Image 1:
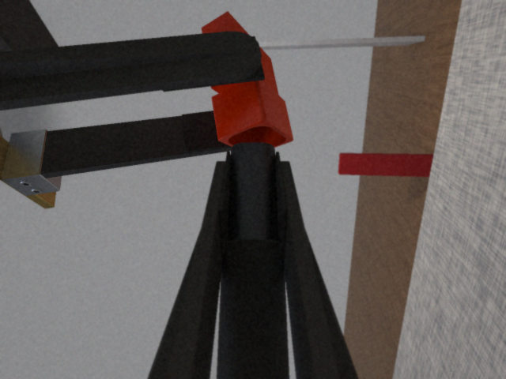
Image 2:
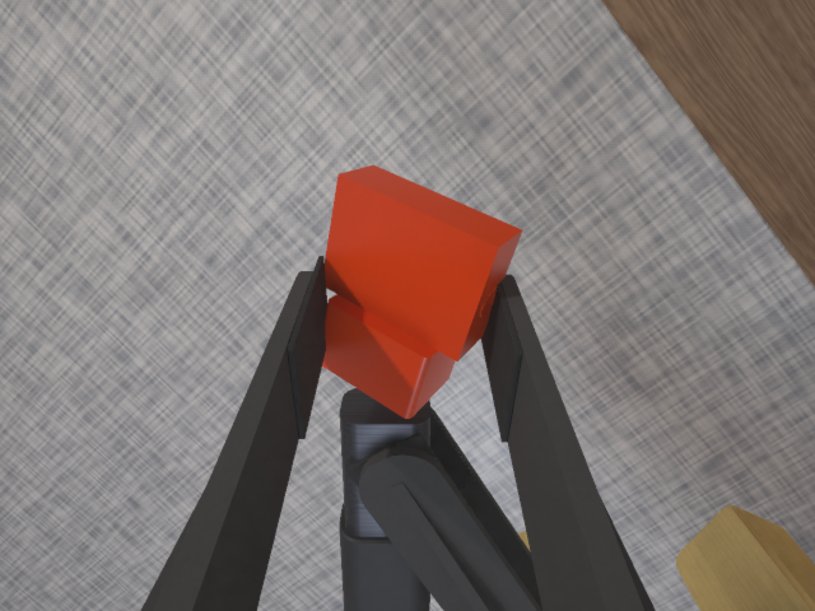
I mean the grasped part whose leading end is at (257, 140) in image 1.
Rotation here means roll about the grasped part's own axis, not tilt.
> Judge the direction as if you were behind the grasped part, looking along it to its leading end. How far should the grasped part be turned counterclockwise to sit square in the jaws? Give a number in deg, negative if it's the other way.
31.8
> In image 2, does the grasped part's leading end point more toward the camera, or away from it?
away
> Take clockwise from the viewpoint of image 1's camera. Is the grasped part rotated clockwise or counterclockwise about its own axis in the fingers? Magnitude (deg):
counterclockwise, 31.8 deg
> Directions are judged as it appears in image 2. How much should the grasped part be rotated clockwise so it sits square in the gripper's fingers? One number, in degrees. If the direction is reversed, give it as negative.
-31.8
